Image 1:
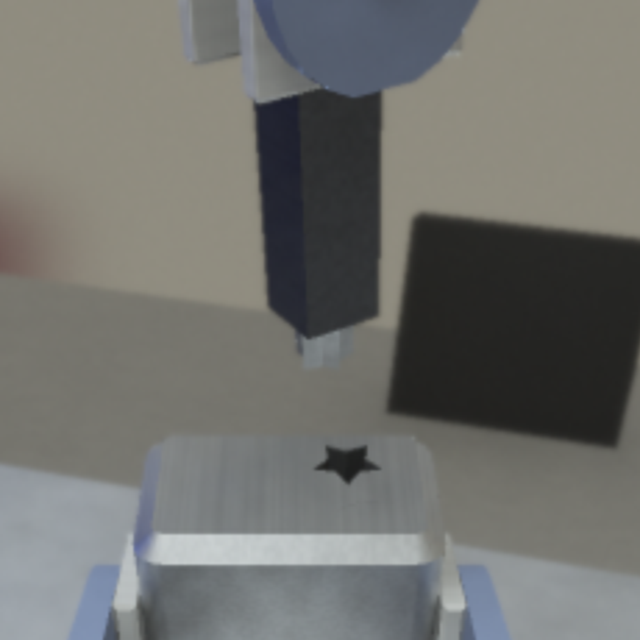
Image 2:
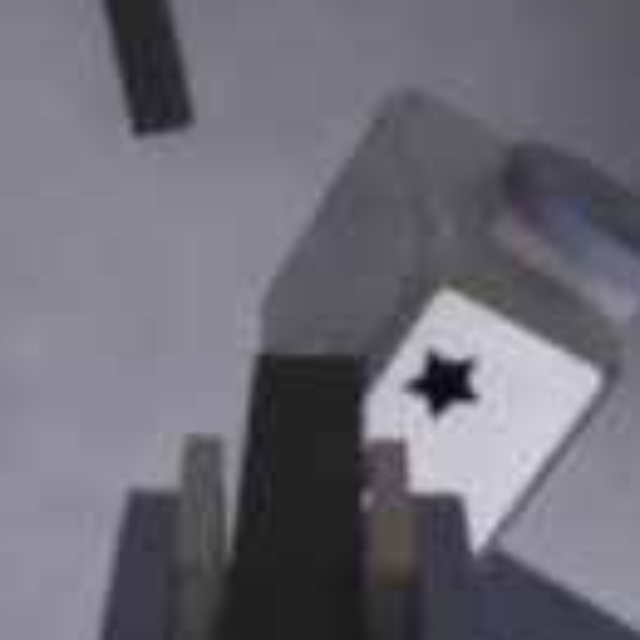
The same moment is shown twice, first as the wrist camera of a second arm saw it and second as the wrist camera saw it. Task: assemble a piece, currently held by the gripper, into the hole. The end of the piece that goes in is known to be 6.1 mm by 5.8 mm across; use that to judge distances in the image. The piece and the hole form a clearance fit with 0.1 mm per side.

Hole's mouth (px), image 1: [347, 462]
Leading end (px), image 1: [324, 358]
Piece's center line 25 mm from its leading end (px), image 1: [316, 98]
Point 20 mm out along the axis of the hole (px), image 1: [356, 273]
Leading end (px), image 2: [312, 371]
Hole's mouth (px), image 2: [444, 383]
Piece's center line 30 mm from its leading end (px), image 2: [296, 593]
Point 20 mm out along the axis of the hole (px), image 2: [467, 511]
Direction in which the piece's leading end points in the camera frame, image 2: [0.03, -0.57, 0.82]
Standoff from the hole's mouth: 5 mm
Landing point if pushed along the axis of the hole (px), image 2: [311, 342]
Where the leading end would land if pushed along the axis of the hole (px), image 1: [323, 400]

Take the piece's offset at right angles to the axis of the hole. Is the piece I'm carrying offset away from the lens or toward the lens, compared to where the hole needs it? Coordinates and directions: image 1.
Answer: It's offset away from the lens.

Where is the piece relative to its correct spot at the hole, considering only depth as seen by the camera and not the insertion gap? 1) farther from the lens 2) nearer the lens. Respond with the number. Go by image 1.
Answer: 1

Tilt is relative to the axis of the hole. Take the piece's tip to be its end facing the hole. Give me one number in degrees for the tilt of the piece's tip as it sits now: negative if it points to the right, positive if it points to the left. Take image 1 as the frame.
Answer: -3°

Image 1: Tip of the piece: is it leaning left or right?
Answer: Right.

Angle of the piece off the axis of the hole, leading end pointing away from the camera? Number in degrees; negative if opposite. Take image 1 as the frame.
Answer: -2

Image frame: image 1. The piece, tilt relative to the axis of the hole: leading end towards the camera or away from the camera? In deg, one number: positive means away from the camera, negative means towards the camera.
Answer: -2
